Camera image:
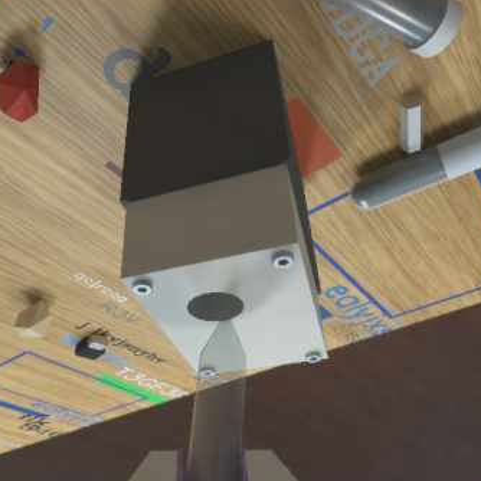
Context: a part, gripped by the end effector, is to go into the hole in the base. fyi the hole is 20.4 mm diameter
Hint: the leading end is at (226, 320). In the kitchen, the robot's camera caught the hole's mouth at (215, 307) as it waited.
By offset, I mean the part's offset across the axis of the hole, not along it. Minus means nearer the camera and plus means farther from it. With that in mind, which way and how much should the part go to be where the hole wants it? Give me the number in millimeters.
-9.3 mm

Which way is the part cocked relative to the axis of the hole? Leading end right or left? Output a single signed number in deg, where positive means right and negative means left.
7
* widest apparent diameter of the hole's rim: 57 px
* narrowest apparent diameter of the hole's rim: 29 px
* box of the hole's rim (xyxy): [187, 292, 244, 321]
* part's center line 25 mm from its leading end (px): (220, 383)
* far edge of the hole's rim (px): (216, 321)
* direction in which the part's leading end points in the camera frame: [0.12, -0.85, 0.52]

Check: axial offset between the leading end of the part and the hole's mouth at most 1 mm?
yes
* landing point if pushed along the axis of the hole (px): (226, 319)
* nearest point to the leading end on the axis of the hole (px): (215, 308)
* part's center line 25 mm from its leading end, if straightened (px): (229, 384)
